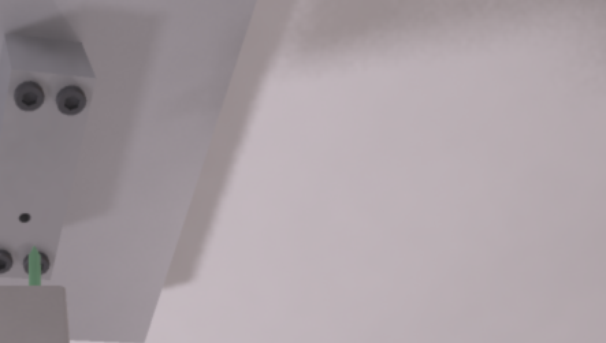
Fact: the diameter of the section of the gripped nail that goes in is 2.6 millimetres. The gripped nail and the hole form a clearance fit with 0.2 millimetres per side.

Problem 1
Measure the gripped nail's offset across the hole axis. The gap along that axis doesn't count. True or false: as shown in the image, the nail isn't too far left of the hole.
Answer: True

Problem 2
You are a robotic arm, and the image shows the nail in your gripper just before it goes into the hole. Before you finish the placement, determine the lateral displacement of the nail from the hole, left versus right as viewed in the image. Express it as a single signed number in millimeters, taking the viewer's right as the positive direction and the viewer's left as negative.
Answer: +1.0 mm

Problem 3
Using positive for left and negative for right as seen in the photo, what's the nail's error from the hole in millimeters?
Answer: -1.0 mm

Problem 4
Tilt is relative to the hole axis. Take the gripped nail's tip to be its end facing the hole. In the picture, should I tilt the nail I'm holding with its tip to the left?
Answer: Yes

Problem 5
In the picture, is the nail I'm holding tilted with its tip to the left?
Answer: No

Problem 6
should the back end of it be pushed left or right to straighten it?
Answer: right

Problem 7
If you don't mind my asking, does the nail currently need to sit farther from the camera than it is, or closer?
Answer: farther
